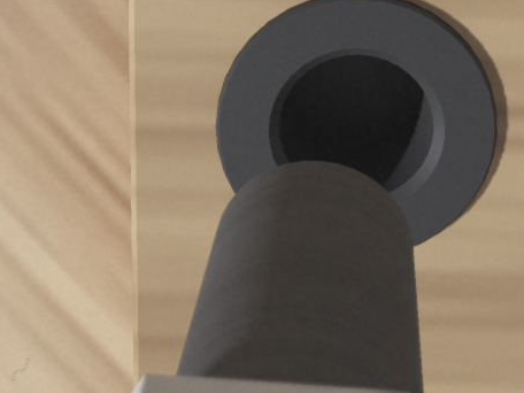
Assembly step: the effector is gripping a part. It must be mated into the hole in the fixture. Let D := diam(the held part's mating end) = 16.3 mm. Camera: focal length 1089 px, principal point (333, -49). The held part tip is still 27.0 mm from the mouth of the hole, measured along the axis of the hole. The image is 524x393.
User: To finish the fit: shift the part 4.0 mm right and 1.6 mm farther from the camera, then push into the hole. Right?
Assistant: Not yet. Tilt the part's rear end 2° right, pivoting on its tip. Then make that move, and push it straight in.

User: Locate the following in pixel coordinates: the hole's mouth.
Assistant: (356, 132)

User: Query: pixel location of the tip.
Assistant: (315, 240)

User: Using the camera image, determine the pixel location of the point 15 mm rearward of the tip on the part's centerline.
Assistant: (304, 347)

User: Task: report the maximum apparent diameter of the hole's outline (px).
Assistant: 156 px

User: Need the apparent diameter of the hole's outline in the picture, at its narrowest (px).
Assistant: 145 px

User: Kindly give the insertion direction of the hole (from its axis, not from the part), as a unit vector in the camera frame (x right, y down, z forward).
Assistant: [0.00, -0.23, 0.97]

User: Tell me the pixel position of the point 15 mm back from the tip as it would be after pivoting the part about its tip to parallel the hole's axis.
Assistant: (311, 344)

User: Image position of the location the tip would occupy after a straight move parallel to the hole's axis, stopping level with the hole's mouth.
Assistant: (319, 118)
